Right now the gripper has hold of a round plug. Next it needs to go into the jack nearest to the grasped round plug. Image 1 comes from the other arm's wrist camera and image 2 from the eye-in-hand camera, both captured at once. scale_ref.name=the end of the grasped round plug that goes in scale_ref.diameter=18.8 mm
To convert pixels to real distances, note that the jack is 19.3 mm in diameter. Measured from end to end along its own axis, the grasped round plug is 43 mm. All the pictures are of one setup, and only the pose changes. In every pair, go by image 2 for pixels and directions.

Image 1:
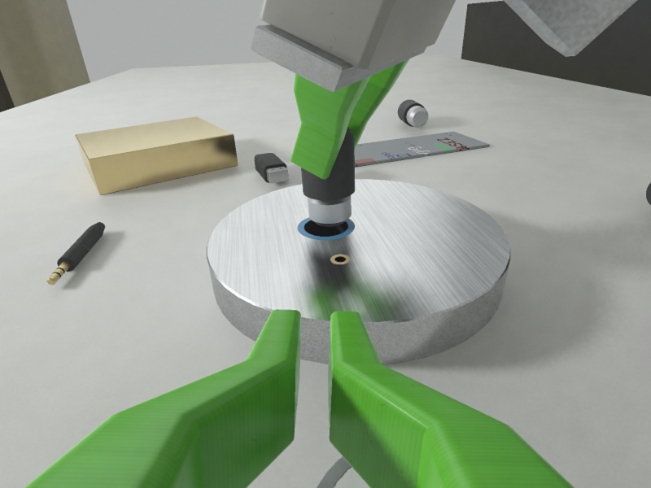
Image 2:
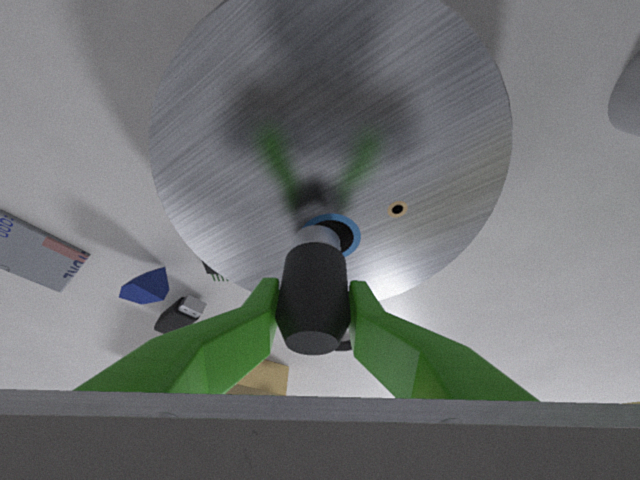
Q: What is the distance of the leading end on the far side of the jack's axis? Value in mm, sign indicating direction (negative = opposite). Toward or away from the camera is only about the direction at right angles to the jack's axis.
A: -0.1
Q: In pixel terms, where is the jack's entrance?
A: (330, 238)
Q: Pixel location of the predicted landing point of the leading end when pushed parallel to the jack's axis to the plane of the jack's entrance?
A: (316, 238)
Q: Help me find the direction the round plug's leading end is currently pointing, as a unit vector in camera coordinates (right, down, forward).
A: [0.02, -0.66, 0.75]

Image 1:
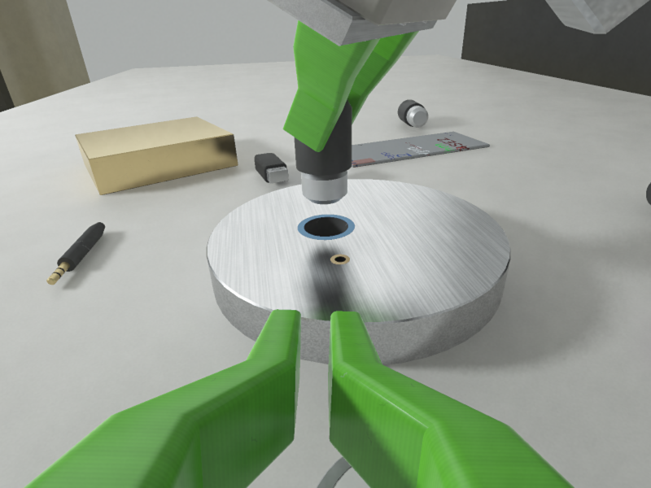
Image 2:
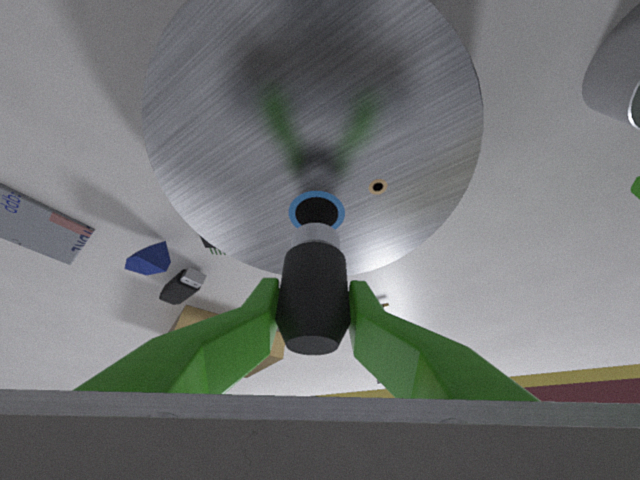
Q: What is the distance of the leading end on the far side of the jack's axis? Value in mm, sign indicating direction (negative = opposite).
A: 0.0
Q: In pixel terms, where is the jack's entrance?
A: (316, 214)
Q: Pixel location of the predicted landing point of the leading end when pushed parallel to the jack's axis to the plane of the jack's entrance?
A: (316, 214)
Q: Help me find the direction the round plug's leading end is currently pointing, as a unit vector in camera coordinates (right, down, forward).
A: [0.01, -0.72, 0.70]

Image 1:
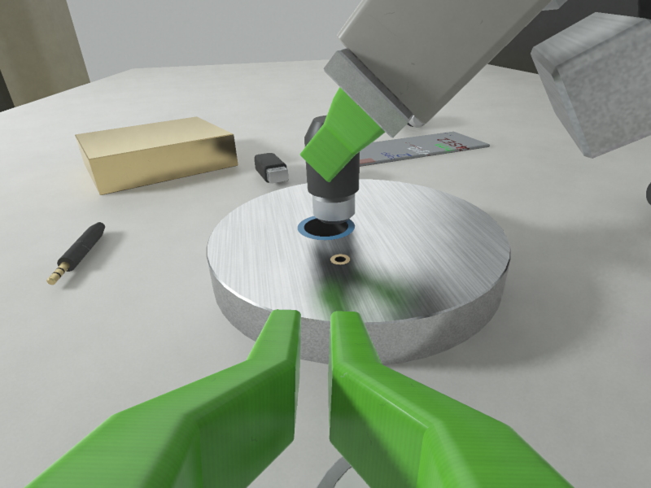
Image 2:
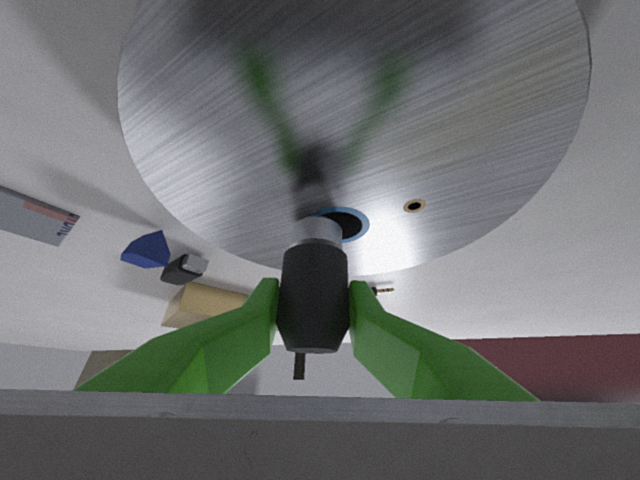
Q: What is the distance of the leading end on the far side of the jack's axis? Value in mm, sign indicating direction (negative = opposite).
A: -1.5
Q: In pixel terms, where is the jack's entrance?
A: (337, 227)
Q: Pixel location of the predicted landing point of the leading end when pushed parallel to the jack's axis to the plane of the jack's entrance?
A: (317, 224)
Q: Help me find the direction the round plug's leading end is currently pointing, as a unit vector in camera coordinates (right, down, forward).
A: [0.03, -0.86, 0.52]

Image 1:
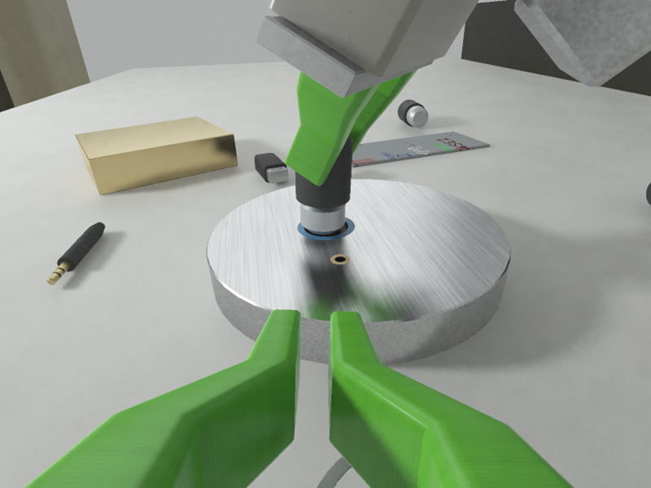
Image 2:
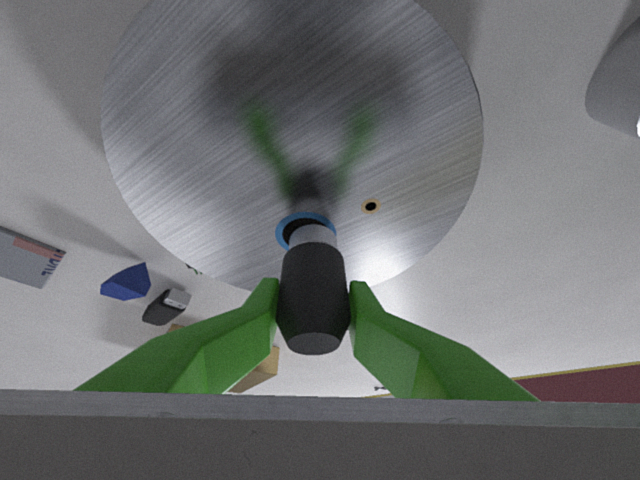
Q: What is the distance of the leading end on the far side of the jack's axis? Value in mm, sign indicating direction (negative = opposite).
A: 0.4
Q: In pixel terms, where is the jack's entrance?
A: (305, 235)
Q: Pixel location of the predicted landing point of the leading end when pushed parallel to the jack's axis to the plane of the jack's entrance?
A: (313, 236)
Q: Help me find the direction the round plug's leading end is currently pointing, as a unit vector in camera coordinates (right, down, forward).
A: [-0.02, -0.68, 0.73]

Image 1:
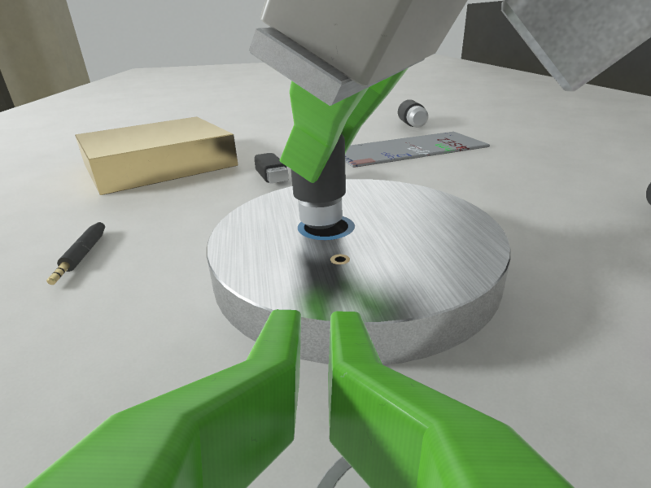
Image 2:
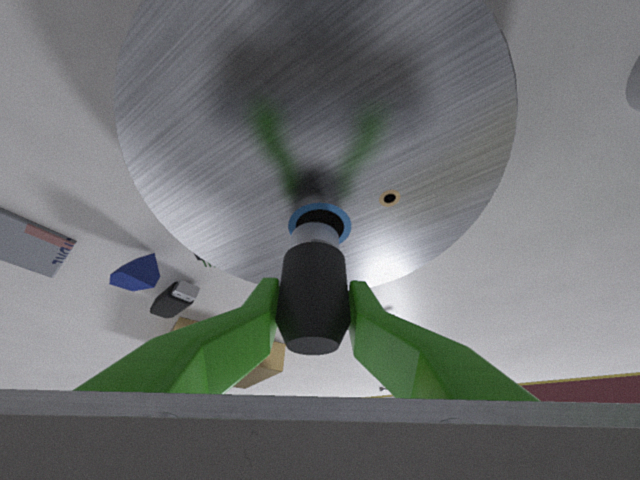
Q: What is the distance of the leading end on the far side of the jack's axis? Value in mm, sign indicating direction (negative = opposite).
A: 3.0
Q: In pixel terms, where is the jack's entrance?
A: (319, 228)
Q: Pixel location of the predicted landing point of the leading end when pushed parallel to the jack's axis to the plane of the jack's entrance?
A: (314, 233)
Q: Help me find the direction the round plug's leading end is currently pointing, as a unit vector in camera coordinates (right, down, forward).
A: [0.00, -0.73, 0.68]
